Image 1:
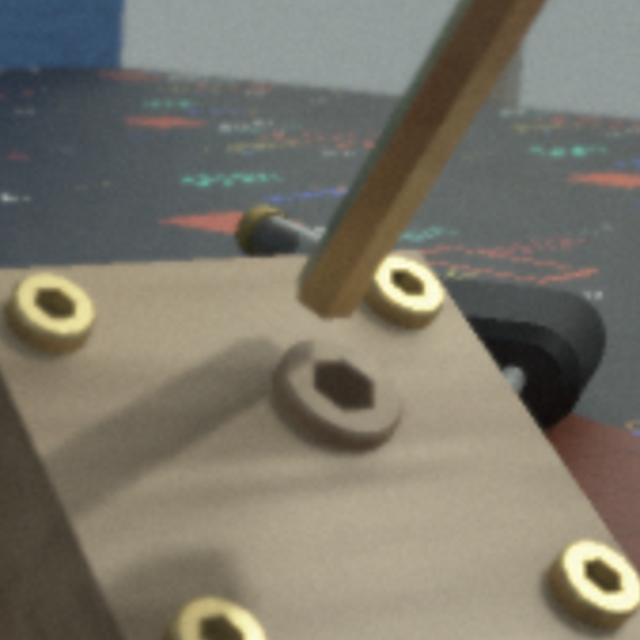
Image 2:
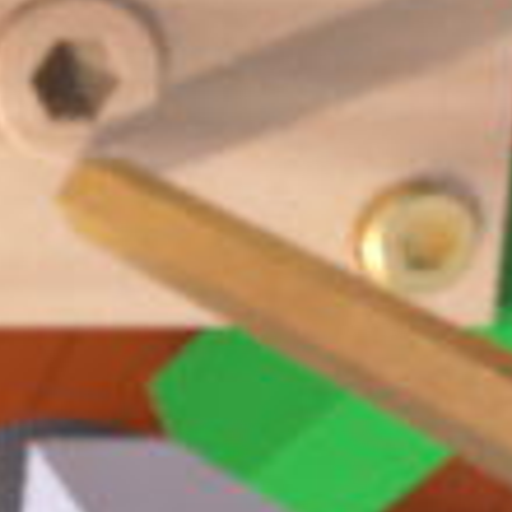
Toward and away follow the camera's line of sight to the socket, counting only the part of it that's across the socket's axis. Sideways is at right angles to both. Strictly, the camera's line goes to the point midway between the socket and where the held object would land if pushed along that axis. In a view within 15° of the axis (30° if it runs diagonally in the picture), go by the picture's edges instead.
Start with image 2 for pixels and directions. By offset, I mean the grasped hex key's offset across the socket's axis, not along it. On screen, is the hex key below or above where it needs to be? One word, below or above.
below
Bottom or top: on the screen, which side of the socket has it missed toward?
bottom
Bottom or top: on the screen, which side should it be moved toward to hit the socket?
top
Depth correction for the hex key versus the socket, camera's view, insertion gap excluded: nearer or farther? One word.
nearer
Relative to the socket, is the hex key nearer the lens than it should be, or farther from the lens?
Farther
